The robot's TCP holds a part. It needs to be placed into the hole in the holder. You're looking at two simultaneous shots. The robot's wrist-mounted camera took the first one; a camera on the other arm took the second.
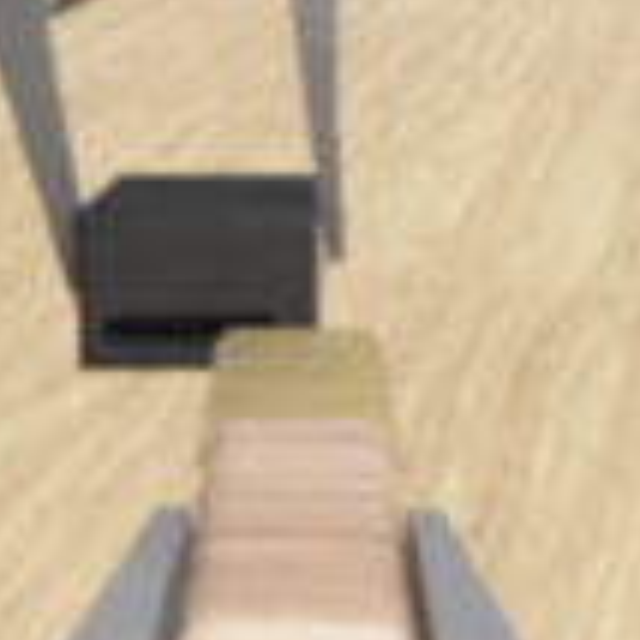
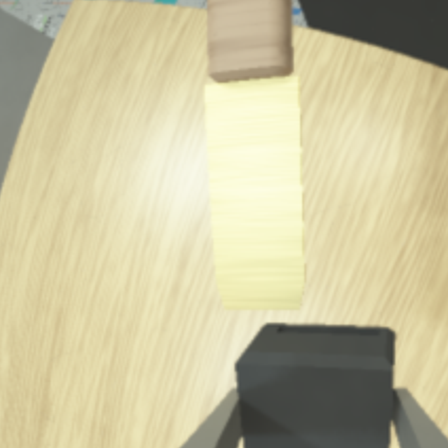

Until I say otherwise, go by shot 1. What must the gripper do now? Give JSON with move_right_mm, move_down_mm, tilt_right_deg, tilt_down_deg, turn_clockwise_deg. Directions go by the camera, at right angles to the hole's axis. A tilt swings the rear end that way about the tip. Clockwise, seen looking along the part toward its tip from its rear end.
{"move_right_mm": -18.0, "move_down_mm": 1.0, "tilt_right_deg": 0, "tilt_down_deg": -2, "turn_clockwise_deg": 0}
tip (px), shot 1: (299, 331)
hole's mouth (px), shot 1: (187, 329)
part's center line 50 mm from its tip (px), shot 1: (298, 432)
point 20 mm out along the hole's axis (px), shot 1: (176, 358)
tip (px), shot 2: (261, 309)
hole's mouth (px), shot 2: (328, 330)
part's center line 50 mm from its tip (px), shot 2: (252, 123)
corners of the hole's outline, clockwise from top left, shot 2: (280, 326), (380, 329), (379, 335), (276, 332)
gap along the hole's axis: 5.9 mm
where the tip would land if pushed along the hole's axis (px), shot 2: (263, 330)
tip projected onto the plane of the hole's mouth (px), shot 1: (300, 323)
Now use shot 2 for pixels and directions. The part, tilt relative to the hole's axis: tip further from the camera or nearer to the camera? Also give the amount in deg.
nearer, 2°
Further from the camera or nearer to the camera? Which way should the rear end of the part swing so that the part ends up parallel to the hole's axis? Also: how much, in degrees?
nearer, 2°
